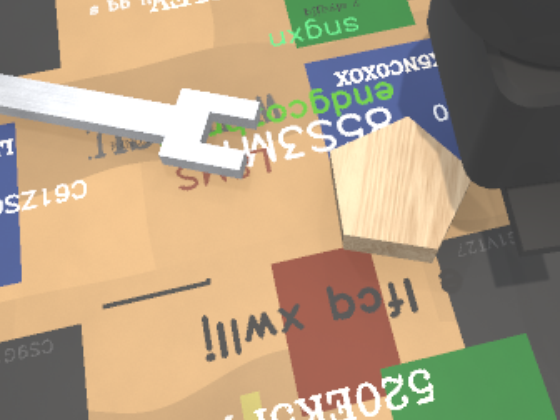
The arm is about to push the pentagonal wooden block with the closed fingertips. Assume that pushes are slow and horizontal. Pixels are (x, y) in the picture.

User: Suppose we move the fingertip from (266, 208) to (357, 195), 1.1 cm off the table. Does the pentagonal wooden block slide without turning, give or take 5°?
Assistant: Yes

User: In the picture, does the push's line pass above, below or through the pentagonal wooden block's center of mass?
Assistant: Through it

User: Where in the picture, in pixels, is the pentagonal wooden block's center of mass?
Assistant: (397, 191)

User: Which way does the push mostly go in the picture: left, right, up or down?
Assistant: right
